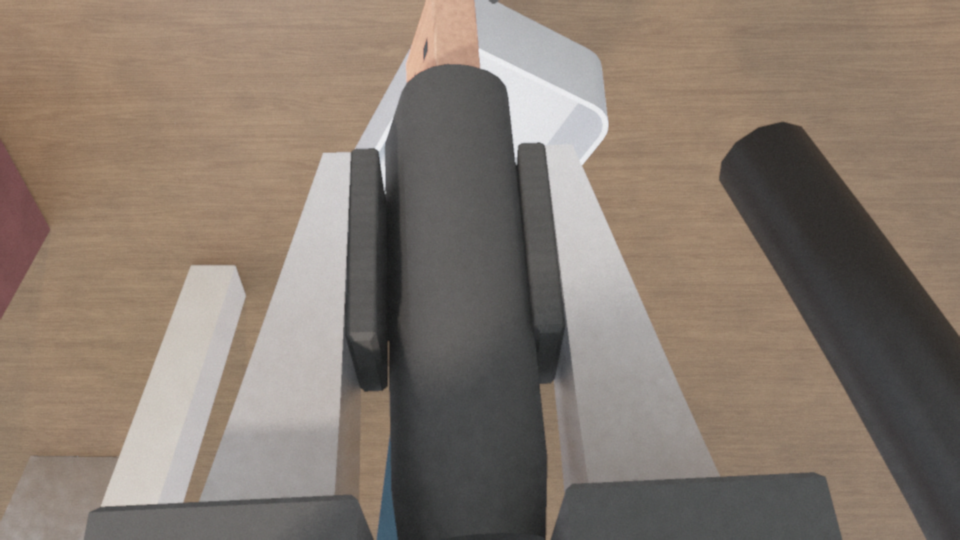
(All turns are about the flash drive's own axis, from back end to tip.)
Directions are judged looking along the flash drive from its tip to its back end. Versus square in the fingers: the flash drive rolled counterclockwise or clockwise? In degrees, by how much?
Counterclockwise, 16 deg
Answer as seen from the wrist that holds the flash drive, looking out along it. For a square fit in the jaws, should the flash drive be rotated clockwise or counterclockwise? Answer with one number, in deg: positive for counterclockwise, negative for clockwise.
16
